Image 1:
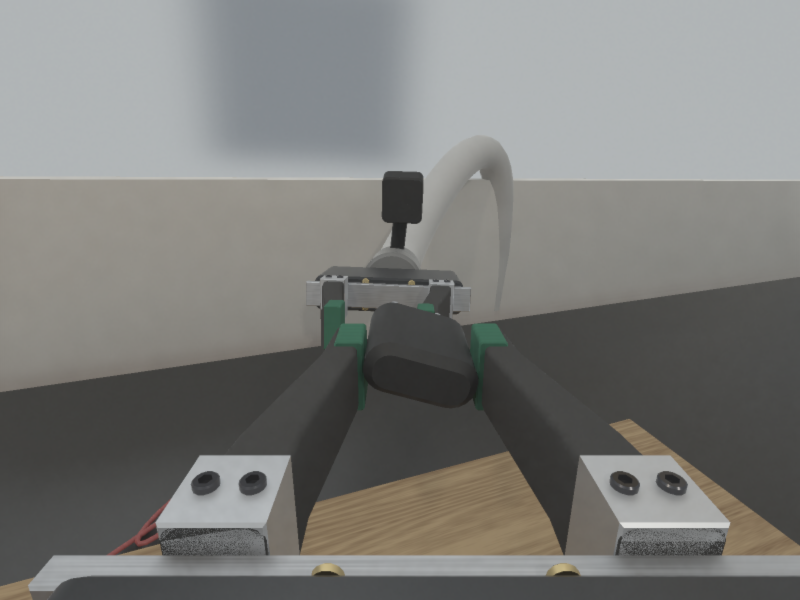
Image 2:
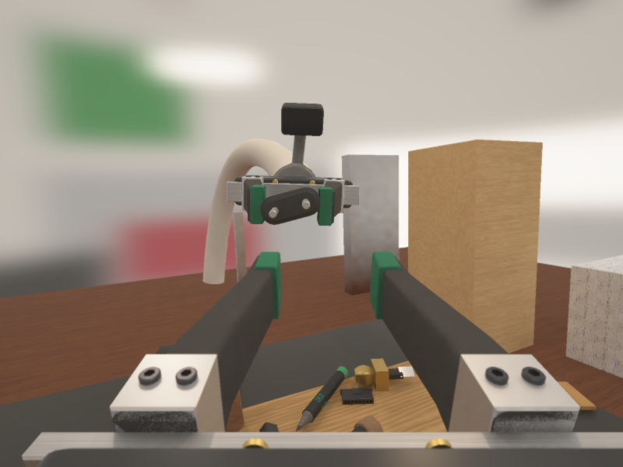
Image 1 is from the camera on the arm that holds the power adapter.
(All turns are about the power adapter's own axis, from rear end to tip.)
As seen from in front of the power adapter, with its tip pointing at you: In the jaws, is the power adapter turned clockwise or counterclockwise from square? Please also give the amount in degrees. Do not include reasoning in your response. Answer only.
17° counterclockwise

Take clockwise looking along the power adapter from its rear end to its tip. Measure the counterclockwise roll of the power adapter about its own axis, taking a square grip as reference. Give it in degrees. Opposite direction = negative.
-17

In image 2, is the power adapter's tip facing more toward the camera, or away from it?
toward

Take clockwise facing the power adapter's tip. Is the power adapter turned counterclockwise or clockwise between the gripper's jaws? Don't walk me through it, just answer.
counterclockwise
